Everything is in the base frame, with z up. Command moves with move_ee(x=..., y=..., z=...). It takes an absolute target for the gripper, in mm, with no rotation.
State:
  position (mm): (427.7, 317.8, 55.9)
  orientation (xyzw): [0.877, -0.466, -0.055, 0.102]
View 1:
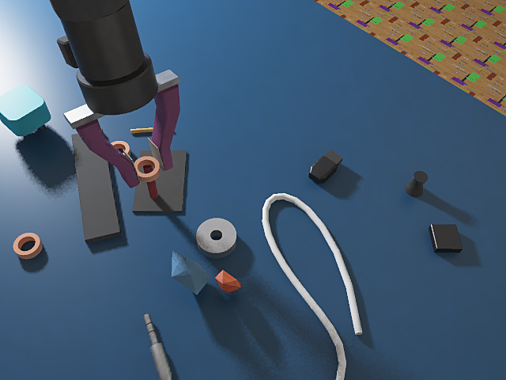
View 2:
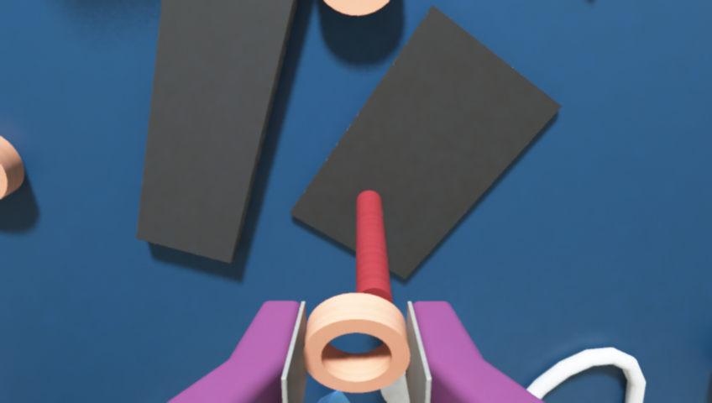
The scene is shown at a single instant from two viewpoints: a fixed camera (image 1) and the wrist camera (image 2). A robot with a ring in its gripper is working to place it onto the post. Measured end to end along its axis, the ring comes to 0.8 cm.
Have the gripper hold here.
move_ee(x=427.7, y=317.8, z=55.9)
